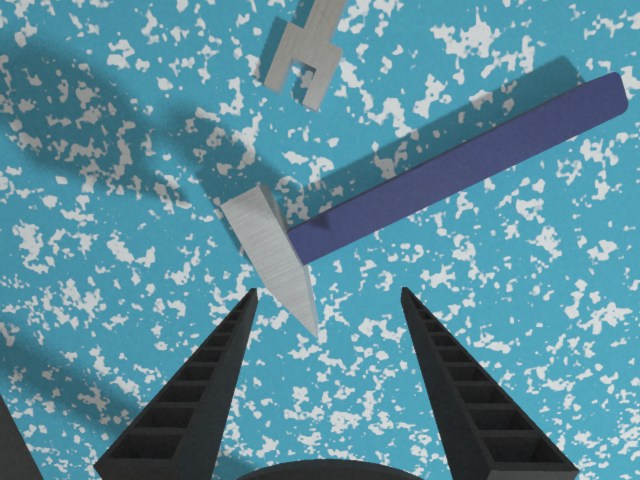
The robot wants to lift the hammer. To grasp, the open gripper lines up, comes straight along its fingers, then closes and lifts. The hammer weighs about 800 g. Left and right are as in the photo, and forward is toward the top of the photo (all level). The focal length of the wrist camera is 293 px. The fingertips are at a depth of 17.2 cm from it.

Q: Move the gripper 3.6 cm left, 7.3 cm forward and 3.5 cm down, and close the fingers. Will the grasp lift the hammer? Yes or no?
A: No

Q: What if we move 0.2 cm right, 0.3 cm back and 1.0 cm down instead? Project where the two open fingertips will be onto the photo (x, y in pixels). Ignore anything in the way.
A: [264, 292] and [400, 292]

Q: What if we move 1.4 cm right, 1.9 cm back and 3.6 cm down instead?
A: [289, 300] and [406, 299]

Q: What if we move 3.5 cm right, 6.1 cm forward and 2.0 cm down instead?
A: [318, 189] and [457, 186]

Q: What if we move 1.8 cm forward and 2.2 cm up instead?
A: [245, 278] and [413, 277]

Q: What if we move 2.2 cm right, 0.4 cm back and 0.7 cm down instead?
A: [296, 297] and [435, 296]

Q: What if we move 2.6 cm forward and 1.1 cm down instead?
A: [259, 248] and [399, 246]

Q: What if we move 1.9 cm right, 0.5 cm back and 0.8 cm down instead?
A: [290, 298] and [428, 297]
